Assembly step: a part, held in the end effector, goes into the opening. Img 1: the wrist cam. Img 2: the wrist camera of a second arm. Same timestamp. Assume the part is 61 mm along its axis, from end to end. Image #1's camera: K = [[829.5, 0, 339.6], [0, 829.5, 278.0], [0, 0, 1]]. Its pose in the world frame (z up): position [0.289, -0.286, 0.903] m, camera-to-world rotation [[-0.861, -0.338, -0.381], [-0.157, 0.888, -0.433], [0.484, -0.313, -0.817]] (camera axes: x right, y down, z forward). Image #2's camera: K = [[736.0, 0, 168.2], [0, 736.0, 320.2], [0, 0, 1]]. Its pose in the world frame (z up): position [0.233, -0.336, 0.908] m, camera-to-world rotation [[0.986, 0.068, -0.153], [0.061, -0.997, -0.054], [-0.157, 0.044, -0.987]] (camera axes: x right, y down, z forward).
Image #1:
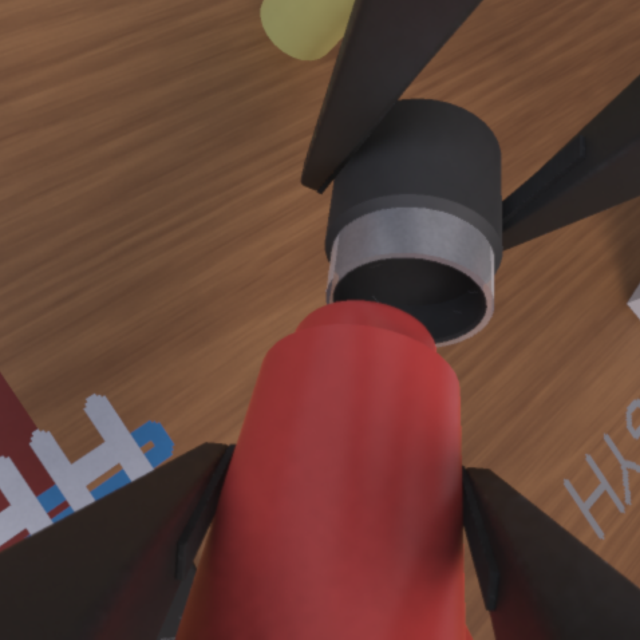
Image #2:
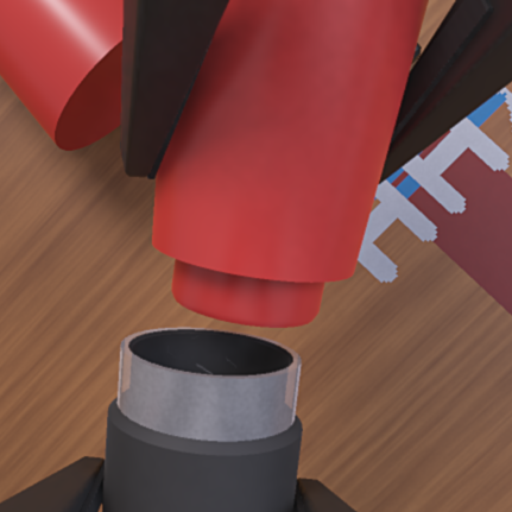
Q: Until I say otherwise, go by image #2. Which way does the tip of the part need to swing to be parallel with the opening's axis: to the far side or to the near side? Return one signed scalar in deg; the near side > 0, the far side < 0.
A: 3.2
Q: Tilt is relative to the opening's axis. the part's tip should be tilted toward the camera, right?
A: yes
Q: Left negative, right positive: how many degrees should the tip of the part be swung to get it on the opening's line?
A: 3.6°
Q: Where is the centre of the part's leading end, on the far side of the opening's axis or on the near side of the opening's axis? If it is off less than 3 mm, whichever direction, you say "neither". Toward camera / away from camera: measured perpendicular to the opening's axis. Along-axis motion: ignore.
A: far side
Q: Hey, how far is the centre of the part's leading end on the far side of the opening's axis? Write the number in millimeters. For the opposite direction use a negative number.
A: 6.2
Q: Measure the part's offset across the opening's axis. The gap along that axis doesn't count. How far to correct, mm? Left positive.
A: 4.7 mm
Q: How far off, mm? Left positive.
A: -4.7 mm
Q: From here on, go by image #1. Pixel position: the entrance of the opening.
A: (409, 304)
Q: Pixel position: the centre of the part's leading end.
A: (365, 343)
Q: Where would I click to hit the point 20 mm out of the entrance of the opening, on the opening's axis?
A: (402, 407)
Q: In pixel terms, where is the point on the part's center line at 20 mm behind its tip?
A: (350, 445)
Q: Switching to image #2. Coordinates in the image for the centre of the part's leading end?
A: (243, 304)
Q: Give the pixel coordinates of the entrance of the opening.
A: (210, 350)
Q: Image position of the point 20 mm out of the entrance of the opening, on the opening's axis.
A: (221, 227)
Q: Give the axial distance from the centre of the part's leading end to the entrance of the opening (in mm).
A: 6.7 mm
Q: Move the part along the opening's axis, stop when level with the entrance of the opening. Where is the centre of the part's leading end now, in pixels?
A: (239, 343)
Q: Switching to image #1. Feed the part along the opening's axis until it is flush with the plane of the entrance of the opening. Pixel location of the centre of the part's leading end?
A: (368, 311)
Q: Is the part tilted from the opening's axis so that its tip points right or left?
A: right
